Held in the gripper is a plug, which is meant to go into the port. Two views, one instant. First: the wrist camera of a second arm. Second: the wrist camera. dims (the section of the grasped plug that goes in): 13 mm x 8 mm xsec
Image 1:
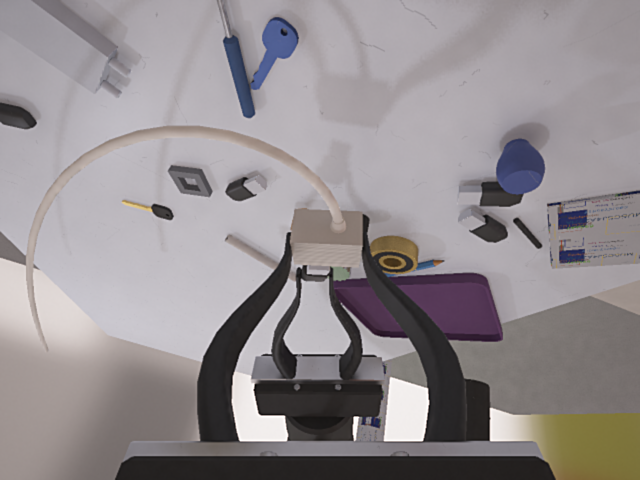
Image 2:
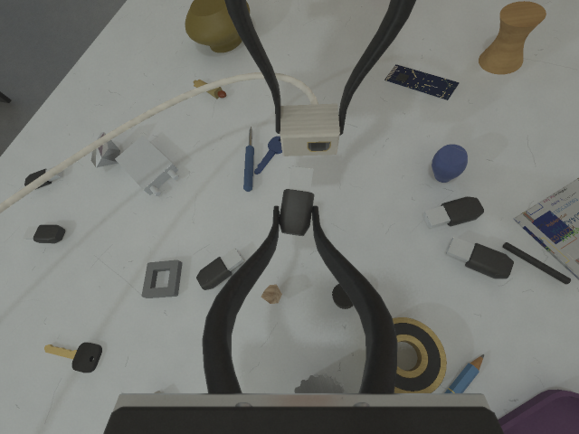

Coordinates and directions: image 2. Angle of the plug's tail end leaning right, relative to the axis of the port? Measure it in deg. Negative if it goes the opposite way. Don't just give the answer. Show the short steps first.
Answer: Tip at (302,169)
30 mm back along its center line: (295,217)
If it were straight, that would be at (303,213)
The difference has a component of 8.8 px left
At about 1.72 px/mm, that's 8.8 / 1.72 = 5.1 mm
Its tail end leans asin(5.1 / 30) = 10° that way, so its tip points right
Final answer: -10
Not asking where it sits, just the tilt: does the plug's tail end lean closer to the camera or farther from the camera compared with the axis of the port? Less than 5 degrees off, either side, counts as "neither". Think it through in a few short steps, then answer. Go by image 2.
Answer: If it were straight, the plug would be seen about 57° from end-on
It's seen about 72° from end-on
Its tail end leans 72 - 57 = 15° farther from the camera, so its tip points closer to the camera
Final answer: farther
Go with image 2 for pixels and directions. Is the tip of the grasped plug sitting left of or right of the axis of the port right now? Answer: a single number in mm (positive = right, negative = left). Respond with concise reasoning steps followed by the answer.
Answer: Tip at (302,169), port at (318,146)
Gap along the axis ≈ 16.6 mm
Pushed straight in, it lands at (302,147)
Its miss has a component of 16.7 px left
Scale that way ≈ 1.59 px/mm
Offset = 16.7 / 1.59 = 10.5 mm
Final answer: -10.5
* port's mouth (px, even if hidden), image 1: (337,250)
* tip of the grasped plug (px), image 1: (319,263)
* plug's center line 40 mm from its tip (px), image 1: (312,275)
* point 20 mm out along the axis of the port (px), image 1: (336,266)
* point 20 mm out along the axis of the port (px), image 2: (320,173)
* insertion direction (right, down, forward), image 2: [0.00, -0.91, 0.41]
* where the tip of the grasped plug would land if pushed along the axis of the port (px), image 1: (318,250)
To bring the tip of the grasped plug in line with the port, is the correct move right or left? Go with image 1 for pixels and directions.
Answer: right
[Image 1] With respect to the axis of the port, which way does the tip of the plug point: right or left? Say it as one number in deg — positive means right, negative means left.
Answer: 8
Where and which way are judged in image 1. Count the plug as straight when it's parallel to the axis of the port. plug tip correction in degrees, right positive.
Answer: -8
